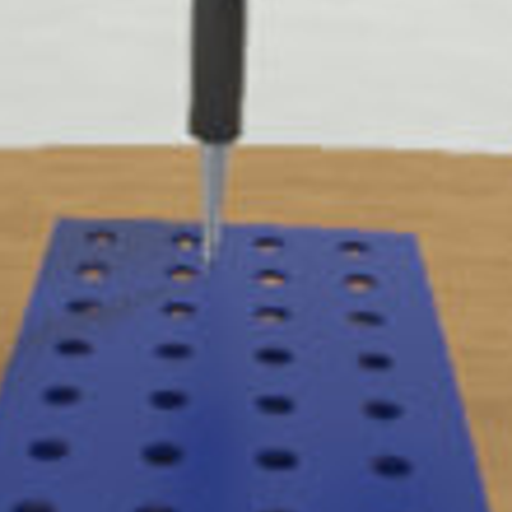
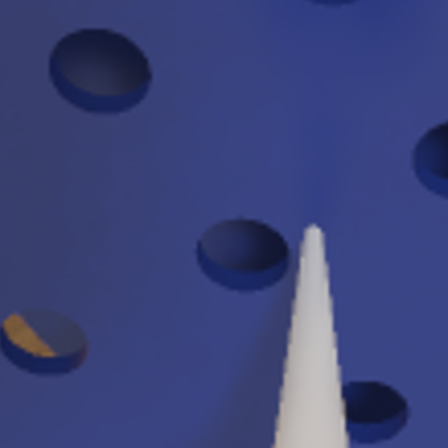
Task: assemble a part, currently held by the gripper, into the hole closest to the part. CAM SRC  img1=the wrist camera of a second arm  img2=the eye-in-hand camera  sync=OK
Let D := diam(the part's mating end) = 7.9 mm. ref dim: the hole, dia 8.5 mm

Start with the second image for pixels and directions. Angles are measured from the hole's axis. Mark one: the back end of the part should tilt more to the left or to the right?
left

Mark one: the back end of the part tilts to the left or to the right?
right

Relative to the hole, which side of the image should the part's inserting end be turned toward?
Right

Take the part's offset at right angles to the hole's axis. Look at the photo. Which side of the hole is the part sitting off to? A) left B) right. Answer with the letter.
B

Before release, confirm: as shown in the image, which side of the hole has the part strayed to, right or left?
Right

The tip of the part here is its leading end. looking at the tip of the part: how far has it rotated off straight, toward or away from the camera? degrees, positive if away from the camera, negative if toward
-2.2°

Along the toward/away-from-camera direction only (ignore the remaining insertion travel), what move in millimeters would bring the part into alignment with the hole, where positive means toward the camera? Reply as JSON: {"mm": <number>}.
{"mm": -4}

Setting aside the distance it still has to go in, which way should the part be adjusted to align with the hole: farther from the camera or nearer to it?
Farther
